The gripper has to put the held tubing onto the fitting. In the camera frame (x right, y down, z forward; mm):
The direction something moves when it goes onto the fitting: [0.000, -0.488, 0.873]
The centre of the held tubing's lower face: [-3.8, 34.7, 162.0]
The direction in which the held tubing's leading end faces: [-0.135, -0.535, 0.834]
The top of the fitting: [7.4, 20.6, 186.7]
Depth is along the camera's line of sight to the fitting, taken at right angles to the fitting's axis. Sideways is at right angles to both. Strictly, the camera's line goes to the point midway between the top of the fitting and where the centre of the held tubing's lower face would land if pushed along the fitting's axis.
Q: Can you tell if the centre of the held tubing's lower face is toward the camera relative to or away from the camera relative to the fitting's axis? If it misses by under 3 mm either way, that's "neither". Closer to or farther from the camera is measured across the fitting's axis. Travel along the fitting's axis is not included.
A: neither
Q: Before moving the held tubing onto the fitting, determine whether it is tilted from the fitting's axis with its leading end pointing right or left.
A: left
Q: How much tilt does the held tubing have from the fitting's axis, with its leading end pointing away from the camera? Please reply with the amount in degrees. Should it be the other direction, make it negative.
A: -4
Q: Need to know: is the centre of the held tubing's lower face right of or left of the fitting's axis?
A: left
